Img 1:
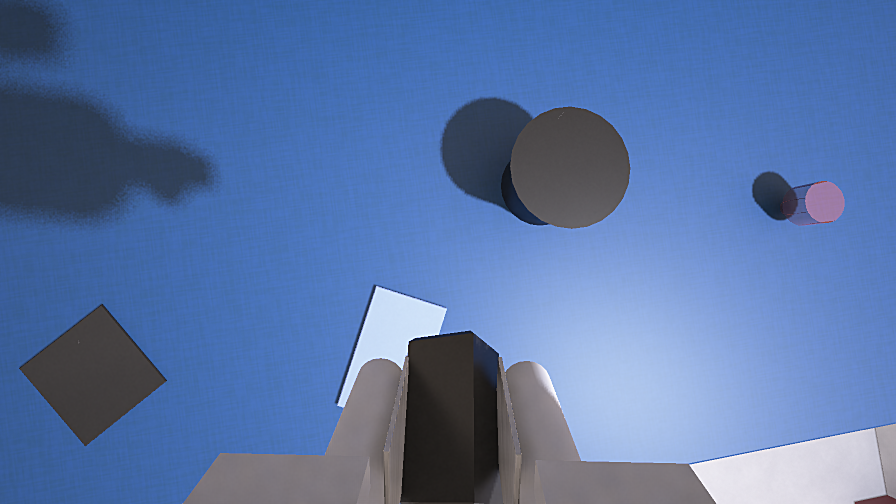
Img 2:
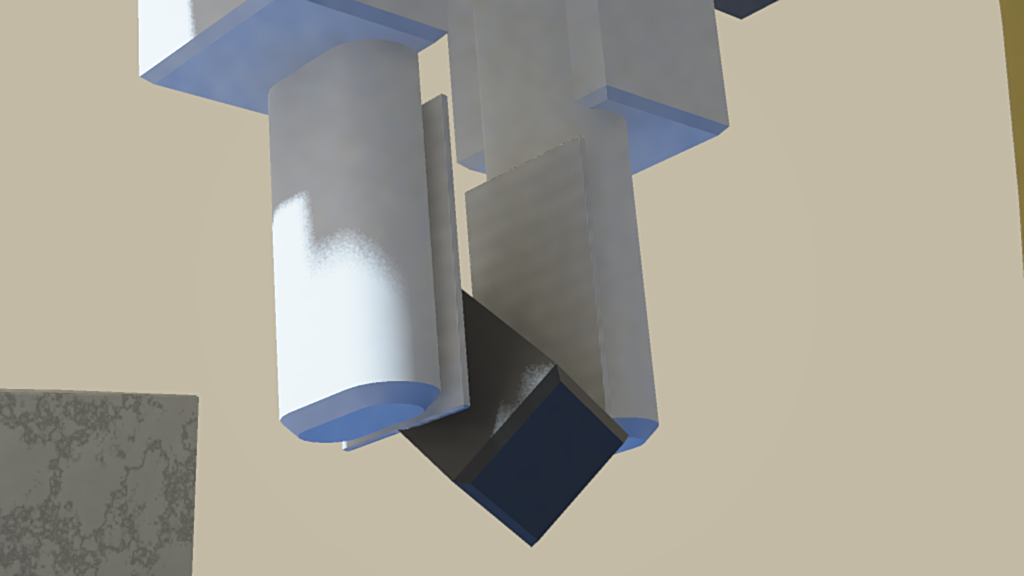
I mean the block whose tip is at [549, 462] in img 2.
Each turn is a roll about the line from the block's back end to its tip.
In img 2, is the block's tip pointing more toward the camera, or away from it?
toward

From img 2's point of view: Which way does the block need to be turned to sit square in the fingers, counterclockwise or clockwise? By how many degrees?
counterclockwise, 25°

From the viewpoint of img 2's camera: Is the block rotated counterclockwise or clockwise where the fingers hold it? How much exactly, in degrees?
clockwise, 25°

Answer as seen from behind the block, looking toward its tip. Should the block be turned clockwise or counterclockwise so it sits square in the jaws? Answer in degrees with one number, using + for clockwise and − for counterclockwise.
25

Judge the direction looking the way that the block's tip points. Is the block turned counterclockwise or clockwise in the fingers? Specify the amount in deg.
counterclockwise, 25°
